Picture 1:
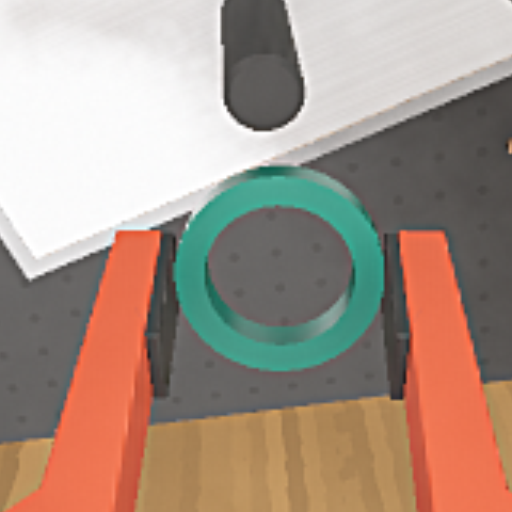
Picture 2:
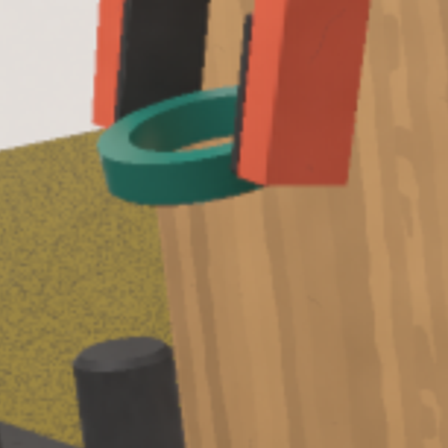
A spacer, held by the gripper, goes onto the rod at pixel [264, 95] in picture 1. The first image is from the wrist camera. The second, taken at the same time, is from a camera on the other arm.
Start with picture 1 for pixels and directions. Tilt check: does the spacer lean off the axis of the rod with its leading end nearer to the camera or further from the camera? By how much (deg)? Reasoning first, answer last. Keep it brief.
Leading end at [280, 261]
10 mm back along its center line: [279, 286]
If it were straight, that would be at [284, 296]
The difference has a component of 9.4 px nearer to the camera
At about 5.78 px/mm, that's 9.4 / 5.78 = 1.6 mm
Its tail end leans asin(1.6 / 10) = 9° that way, so its leading end points further from the camera
Final answer: 9° further
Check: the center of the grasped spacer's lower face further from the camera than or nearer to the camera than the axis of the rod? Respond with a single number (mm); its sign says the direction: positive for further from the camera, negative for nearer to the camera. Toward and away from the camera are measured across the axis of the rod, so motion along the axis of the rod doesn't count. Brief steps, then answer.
Picture 1: leading end at [280, 261], rod at [264, 95]
Picture 2: leading end at [217, 163], rod at [122, 348]
Let g be the gap along the axis, d the offset away from picture 1's camera, and s the offset to the right in picture 1
s ≈ -0.7 mm
In picture 1 it looks 25.7 mm out along the axis: 0.36 g + 0.93 d + 0.01 s = 25.7
In picture 2 it looks 24.2 mm out along the axis: 0.97 g + 0.13 d + 0.22 s = 24.2
Solving: g = 22.6 mm, d = 18.9 mm
Final answer: 18.9
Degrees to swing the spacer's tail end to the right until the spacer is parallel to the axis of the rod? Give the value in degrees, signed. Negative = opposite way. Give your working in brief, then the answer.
Leading end at [280, 261]
10 mm back along its center line: [279, 286]
If it were straight, that would be at [284, 296]
The difference has a component of 4.1 px to the left
At about 6.85 px/mm, that's 4.1 / 6.85 = 0.6 mm
Its tail end leans asin(0.6 / 10) = 3° that way, so its leading end points to the right
Final answer: 3
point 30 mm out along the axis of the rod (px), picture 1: [274, 173]
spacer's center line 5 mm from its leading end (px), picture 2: [209, 130]
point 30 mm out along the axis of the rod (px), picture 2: [94, 136]
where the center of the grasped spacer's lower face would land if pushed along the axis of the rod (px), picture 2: [234, 317]
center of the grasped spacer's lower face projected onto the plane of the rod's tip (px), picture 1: [272, 195]
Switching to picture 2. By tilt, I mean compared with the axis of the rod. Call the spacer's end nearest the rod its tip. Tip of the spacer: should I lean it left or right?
Left.
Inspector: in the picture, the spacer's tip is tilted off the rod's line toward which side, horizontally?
Right
